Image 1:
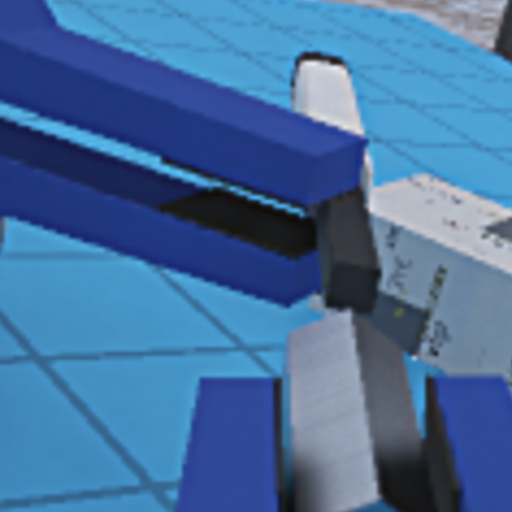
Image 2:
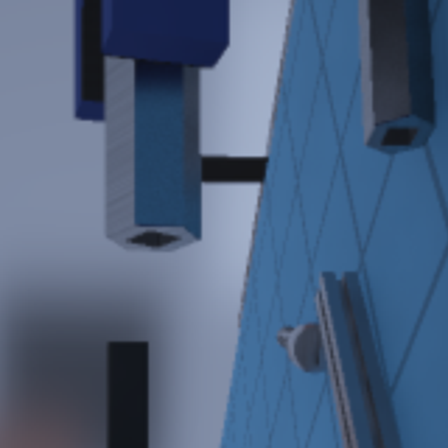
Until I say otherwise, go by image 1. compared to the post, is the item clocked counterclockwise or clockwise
counterclockwise

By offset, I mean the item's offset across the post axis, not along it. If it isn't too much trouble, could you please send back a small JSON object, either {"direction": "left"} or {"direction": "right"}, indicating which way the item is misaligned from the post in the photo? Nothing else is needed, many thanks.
{"direction": "left"}

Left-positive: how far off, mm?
3.0 mm

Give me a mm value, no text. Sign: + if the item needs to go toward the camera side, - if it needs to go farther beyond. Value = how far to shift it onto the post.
3.3

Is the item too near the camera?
No

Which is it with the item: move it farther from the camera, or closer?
Move it closer to the camera, 3.3 mm.
